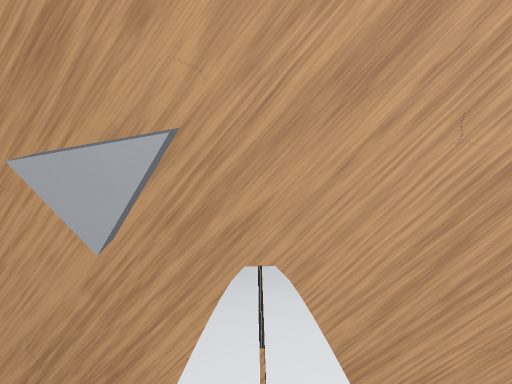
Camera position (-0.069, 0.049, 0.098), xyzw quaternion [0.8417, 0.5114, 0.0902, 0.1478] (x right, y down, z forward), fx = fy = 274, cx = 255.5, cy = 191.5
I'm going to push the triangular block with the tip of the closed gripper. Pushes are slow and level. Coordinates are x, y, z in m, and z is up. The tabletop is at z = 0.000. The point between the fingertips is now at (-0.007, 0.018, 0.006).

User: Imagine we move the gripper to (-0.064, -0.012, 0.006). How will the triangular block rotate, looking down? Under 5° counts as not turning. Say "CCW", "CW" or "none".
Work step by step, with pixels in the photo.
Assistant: The push goes from (260, 276) to (110, 188).
In the photo, it goes mostly left.
The center of mass is at (99, 181).
The push's line passes through the center of mass.
Pushing left, through the center of mass, slides it with almost no turn.
Answer: none
